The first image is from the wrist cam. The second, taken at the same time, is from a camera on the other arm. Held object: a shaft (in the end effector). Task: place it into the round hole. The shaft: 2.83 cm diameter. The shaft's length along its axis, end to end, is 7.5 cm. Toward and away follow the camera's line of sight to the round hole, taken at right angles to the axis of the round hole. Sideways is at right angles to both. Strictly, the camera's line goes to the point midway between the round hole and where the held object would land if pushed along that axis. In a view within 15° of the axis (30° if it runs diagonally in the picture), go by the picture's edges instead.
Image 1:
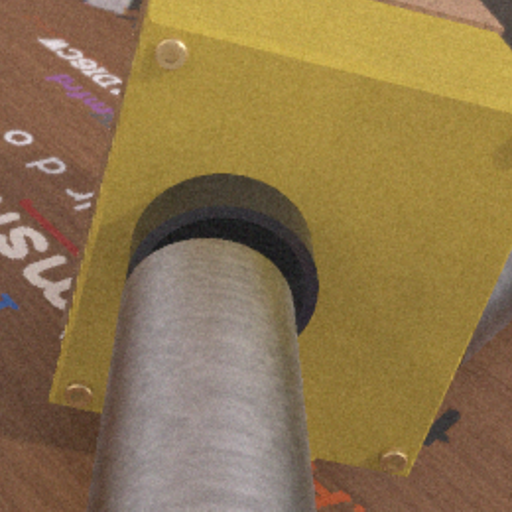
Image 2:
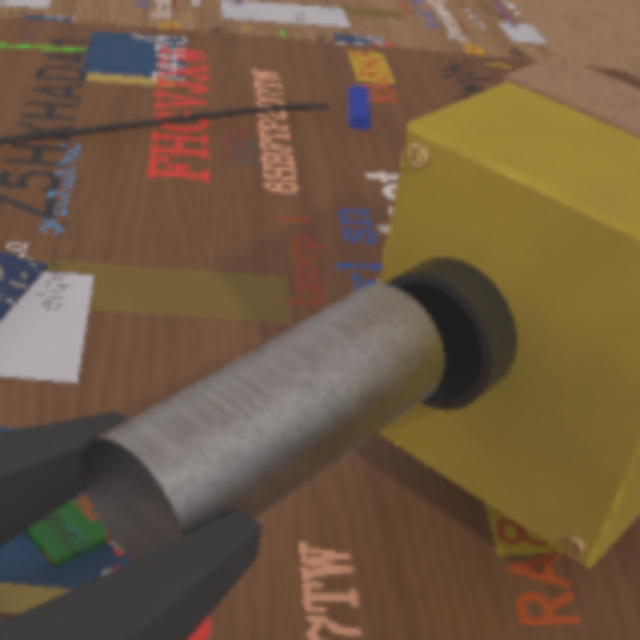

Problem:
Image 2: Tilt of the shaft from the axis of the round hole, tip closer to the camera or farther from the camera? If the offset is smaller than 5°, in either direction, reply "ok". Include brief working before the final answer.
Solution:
If it were straight, the shaft would be seen about 45° from end-on
It's seen about 47° from end-on
Its back end leans 47 - 45 = 2° farther from the camera, so its tip points closer to the camera
Final answer: ok
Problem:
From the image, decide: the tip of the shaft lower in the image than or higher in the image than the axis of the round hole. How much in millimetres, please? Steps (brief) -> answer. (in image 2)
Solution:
Tip at x=392, y=343, round hole at x=428, y=343
Gap along the axis ≈ 10.4 mm
Pushed straight in, it lands at x=419, y=326
Its miss has a component of 19.3 px up in the image
Scale that way ≈ 4.36 px/mm
Offset = 19.3 / 4.36 = 4.4 mm
Final answer: 4.4 mm higher
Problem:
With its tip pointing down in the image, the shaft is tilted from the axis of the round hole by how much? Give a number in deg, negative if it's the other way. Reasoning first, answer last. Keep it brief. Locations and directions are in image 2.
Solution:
Tip at x=392, y=343
50 mm back along its center line: x=231, y=446
If it were straight, that would be at x=232, y=440
The difference has a component of 4.6 px down in the image
At about 5.17 px/mm, that's 4.6 / 5.17 = 0.9 mm
Its back end leans asin(0.9 / 50) = 1° that way, so its tip points up in the image
Final answer: -1
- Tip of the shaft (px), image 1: x=206, y=310
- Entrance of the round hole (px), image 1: x=221, y=290
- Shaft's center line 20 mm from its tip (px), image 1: x=204, y=405
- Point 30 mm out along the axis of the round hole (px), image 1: x=223, y=419
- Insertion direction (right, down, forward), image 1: [0.00, -0.36, 0.93]
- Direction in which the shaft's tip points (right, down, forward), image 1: [0.01, -0.38, 0.92]
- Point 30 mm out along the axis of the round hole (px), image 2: x=345, y=397
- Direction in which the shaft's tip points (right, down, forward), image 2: [0.73, -0.29, 0.62]
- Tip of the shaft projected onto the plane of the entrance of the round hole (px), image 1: x=207, y=272
